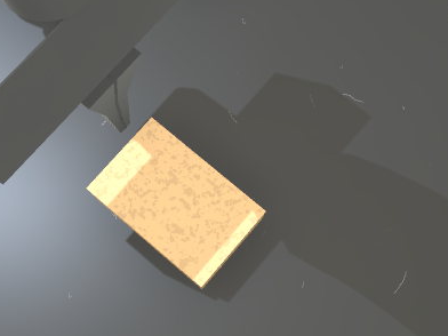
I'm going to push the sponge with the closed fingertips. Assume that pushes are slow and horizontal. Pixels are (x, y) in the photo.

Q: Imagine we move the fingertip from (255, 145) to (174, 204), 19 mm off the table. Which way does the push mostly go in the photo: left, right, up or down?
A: left

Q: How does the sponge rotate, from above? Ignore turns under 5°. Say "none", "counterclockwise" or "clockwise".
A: none
